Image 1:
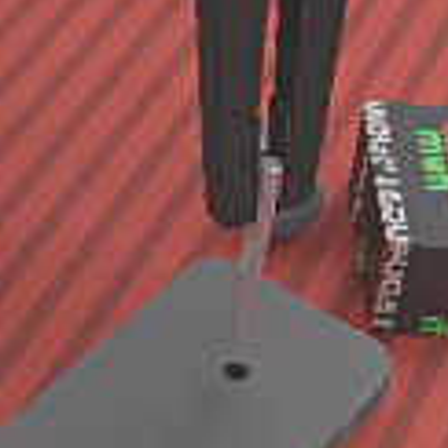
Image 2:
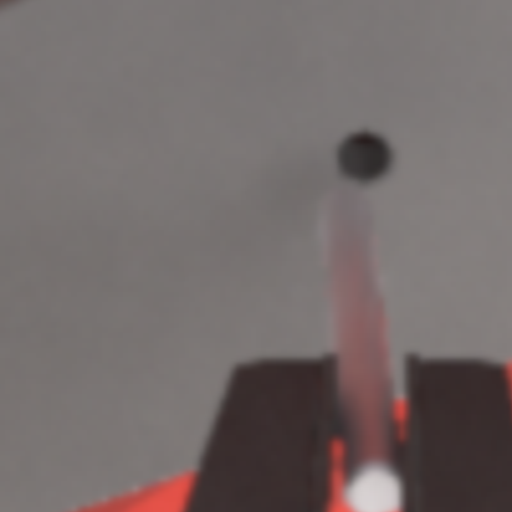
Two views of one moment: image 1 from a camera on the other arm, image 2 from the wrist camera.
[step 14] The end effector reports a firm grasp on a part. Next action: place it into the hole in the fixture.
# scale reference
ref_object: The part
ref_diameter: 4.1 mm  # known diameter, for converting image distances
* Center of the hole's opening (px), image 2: (364, 159)
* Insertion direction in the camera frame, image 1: [-0.03, 0.76, 0.65]
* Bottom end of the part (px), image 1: (234, 342)
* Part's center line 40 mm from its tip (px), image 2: (374, 487)
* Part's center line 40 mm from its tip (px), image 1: (270, 166)
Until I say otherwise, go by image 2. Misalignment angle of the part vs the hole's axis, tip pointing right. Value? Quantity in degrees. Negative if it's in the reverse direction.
-5
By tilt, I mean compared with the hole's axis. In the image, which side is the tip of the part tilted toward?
Left
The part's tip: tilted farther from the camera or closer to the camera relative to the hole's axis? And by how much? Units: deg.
Farther, 2°
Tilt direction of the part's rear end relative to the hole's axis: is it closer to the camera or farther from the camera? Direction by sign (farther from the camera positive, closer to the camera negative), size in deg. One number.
-2
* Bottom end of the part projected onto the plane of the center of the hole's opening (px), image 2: (348, 159)
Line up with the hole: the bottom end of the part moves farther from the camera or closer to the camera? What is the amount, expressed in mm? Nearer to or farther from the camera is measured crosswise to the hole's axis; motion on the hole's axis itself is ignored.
0 mm
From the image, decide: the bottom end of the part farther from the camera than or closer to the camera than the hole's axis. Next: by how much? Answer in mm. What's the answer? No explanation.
0 mm
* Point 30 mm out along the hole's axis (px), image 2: (351, 356)
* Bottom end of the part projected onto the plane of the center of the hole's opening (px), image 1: (230, 372)
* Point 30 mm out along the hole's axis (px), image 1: (253, 251)
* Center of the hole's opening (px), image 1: (236, 369)
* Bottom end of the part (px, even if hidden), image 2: (345, 207)
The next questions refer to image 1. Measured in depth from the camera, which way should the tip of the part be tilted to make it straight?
Away from the camera
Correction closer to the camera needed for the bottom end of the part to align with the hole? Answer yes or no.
No
